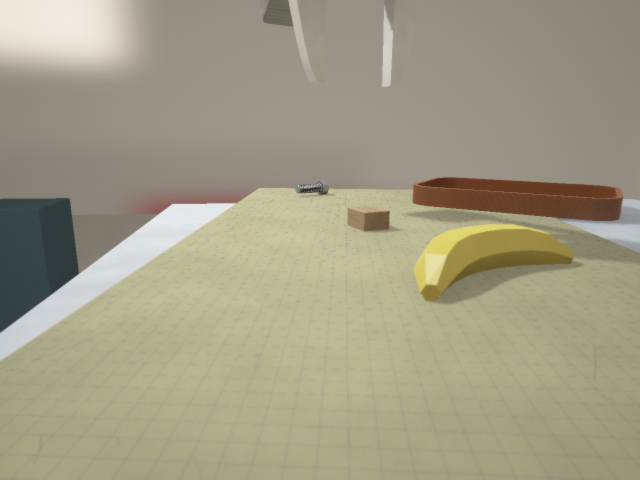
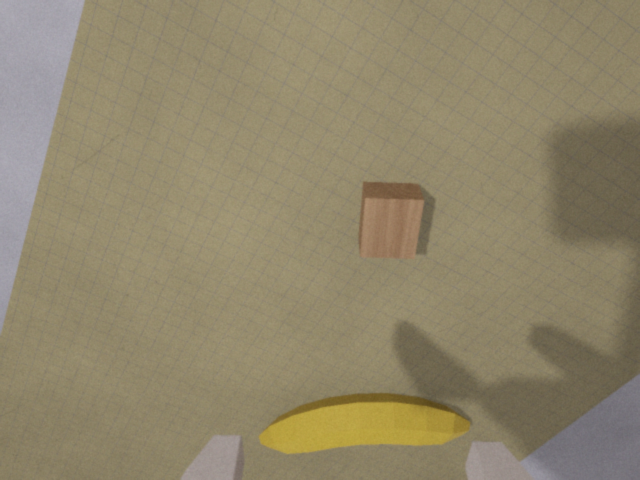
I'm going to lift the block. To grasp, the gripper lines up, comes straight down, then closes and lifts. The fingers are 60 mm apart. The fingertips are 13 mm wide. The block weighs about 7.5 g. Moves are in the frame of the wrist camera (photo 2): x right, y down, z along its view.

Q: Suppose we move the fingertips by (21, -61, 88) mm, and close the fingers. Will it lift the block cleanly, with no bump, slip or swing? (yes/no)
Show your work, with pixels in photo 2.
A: Open fingertips: (322, 227) and (455, 230)
Their height above the table: 12 mm
Way in: clear.
The fingers overlap it by 4 mm from their tips.
Width at the pads: 24 mm
Once gripped, the pads press on it head-on.
Weight: about 7.5 g
Center of mass: (388, 220), 2 mm horizontally from the middle of where it's gripped
The pads can hold that.
Answer: yes
